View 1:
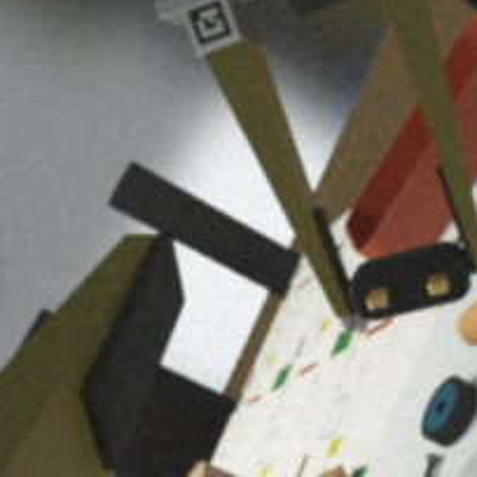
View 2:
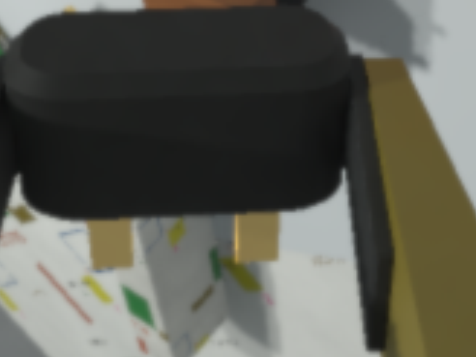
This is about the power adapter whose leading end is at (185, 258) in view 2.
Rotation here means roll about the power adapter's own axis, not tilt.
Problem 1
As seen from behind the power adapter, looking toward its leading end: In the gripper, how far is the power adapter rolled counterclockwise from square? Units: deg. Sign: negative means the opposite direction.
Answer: +4.9
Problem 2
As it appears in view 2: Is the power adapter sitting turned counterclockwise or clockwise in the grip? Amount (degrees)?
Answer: counterclockwise, 4.9°
